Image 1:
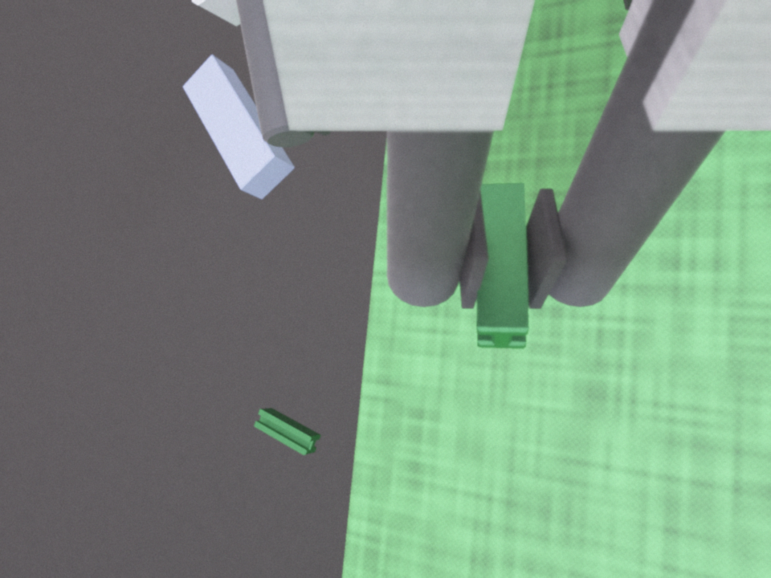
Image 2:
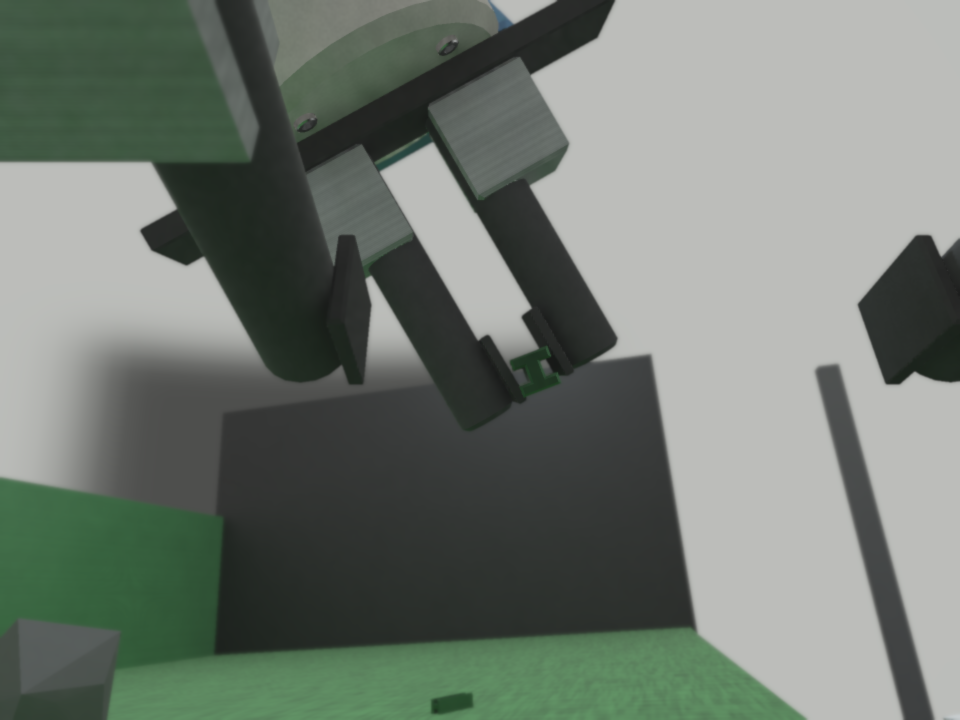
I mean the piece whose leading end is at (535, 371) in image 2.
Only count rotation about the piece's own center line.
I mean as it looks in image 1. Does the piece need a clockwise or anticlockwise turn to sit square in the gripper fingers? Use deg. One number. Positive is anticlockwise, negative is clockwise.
-10
